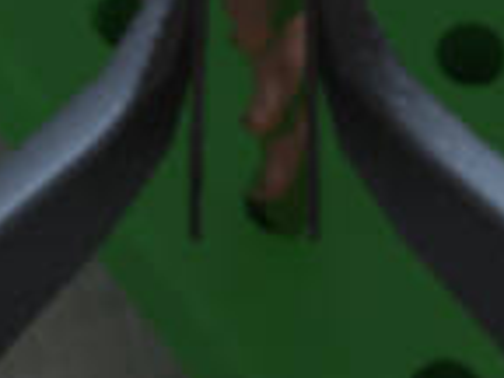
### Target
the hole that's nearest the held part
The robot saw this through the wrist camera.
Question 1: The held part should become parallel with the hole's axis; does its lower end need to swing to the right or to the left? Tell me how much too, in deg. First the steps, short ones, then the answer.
Lower end at [281, 209]
30 mm back along its center line: [270, 85]
If it were straight, that would be at [284, 90]
The difference has a component of 13.4 px to the left
At about 11.77 px/mm, that's 13.4 / 11.77 = 1.1 mm
Its top leans asin(1.1 / 30) = 2° that way, so its lower end points to the right
Final answer: 2 degrees left
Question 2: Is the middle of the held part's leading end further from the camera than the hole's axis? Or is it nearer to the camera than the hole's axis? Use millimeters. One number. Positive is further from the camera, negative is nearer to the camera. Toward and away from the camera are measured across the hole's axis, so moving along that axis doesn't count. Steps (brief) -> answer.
Lower end at [281, 209], hole at [280, 197]
Gap along the axis ≈ 2.7 mm
Pushed straight in, it lands at [281, 219]
Its miss has a component of 22.0 px nearer to the camera
Scale that way ≈ 9.64 px/mm
Offset = 22.0 / 9.64 = 2.3 mm
Final answer: -2.3
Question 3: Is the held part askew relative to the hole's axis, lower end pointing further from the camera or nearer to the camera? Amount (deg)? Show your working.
If it were straight, the held part would be seen about 19° from end-on
It's seen about 20° from end-on
Its top leans 20 - 19 = 1° further from the camera, so its lower end points nearer to the camera
Final answer: 1 degree nearer
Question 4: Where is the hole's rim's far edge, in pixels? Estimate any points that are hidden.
[281, 162]
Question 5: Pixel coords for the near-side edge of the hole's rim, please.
[280, 232]
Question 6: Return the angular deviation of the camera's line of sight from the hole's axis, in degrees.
20
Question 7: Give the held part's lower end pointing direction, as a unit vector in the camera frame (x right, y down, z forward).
[0.04, 0.50, 0.87]
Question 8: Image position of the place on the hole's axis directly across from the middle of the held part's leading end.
[280, 187]
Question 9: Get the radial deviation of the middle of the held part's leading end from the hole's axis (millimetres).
2.3
